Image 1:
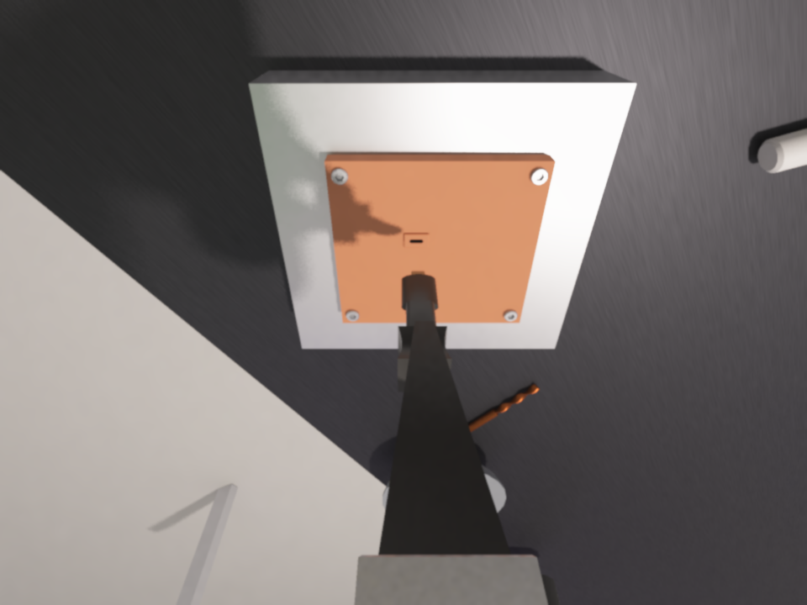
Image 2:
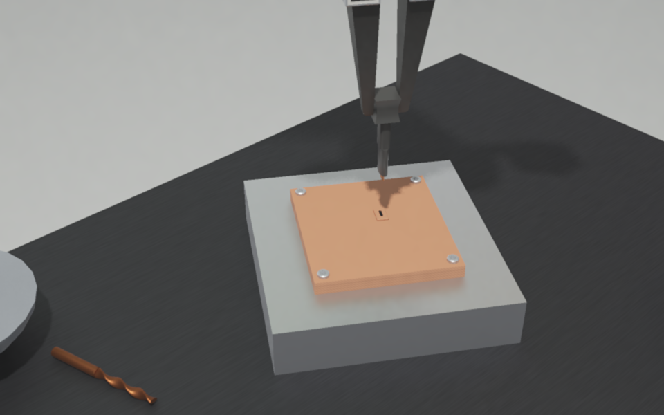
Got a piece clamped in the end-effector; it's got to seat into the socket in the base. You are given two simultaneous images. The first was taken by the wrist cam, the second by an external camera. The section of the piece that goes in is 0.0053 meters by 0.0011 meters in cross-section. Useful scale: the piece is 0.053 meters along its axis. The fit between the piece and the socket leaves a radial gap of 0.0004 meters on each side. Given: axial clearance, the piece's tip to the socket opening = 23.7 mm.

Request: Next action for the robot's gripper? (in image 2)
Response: It's lined up and straight, so guide it straight in.
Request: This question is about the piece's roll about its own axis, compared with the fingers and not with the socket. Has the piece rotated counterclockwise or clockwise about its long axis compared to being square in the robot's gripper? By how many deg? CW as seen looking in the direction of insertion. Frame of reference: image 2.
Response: 0 degrees
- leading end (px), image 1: (418, 271)
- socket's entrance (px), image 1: (416, 241)
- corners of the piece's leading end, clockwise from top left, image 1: (411, 270), (424, 270), (424, 273), (411, 273)
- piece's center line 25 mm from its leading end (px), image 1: (420, 313)
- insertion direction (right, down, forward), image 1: [0.00, -0.60, 0.80]
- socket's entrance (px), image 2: (380, 213)
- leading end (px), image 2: (382, 178)
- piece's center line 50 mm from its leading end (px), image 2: (385, 98)
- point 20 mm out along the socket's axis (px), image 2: (381, 184)
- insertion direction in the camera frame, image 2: [0.00, 0.82, 0.58]
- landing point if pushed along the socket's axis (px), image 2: (380, 213)
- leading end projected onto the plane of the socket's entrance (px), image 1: (416, 241)
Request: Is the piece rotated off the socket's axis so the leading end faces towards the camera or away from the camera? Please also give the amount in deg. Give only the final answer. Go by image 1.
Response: 0 degrees
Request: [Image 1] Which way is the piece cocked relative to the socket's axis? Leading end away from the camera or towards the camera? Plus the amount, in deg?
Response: 0 degrees
